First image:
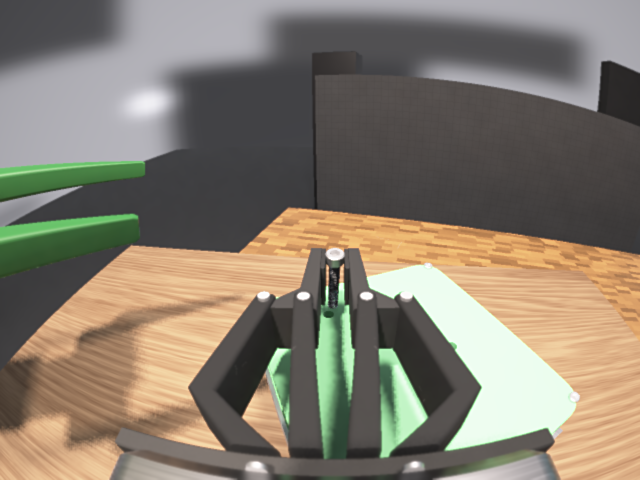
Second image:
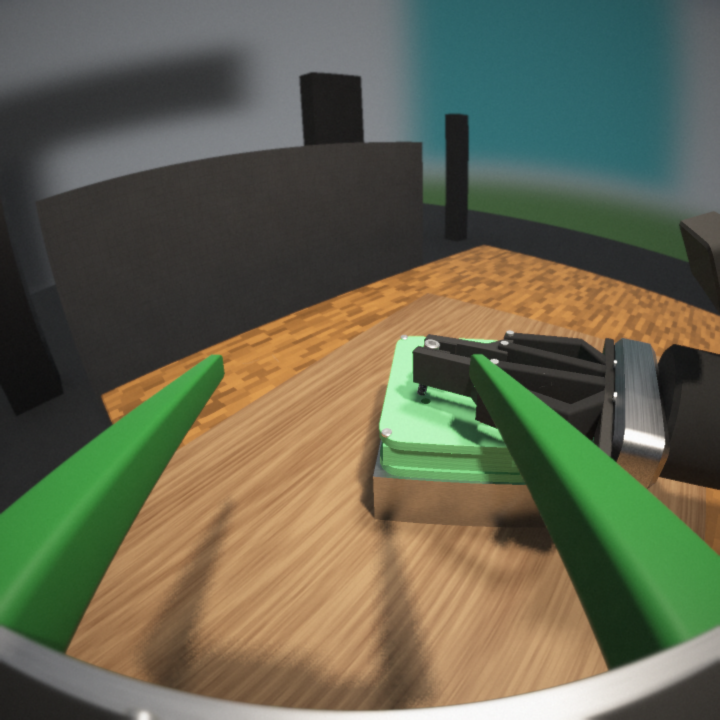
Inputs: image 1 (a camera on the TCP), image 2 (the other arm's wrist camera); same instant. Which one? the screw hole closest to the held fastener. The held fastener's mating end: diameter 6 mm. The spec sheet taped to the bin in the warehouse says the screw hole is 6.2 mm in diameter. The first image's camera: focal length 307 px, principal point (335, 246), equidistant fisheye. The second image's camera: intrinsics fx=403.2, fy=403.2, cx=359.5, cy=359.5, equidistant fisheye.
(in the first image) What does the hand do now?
Swing the held fastener's tail end 8° away from the camera, pivoting on its tip. Shift the held fastener 2.4 mm left and 4.1 mm towards the camera. Then guide it straight in.
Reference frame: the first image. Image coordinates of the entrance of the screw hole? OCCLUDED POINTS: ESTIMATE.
(328, 314)
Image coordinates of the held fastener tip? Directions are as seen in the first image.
(332, 305)
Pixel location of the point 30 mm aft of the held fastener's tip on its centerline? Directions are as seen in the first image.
(334, 263)
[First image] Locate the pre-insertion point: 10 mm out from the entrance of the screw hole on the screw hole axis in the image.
(328, 300)
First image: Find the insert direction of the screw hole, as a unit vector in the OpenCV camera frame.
[0.00, 0.88, 0.47]
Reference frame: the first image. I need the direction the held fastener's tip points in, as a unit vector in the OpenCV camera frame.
[-0.04, 0.81, 0.59]
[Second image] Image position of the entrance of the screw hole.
(425, 401)
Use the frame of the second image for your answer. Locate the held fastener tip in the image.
(421, 393)
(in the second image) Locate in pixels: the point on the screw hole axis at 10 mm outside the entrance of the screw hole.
(426, 387)
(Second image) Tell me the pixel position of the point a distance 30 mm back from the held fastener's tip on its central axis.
(430, 352)
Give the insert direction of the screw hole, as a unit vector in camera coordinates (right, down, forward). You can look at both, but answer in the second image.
[0.05, 0.86, 0.51]
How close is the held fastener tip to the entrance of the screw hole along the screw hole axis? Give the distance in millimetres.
3.2 mm
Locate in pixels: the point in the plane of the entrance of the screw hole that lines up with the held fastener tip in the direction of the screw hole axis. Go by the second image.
(421, 397)
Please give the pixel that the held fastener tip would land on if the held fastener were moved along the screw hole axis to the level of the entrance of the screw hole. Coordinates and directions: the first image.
(332, 309)
